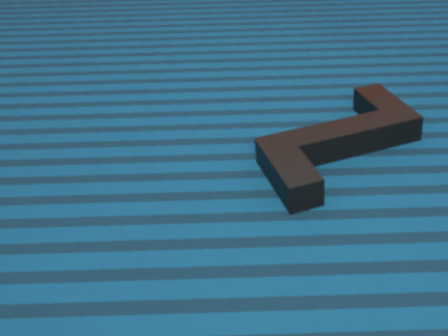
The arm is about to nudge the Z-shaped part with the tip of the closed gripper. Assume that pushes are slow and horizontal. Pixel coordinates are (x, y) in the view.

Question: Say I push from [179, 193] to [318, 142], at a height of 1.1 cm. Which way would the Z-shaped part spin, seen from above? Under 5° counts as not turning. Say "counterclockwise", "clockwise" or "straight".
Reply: straight
